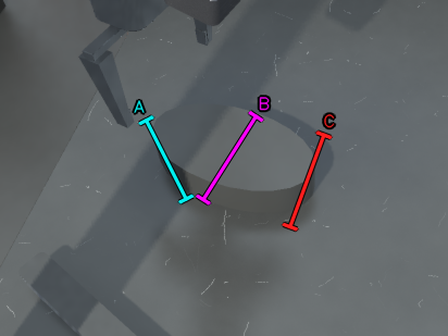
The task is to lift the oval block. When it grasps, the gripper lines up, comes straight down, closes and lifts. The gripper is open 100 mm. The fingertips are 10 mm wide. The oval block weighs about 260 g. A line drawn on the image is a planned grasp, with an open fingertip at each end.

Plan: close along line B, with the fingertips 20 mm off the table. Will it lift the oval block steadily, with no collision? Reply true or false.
true
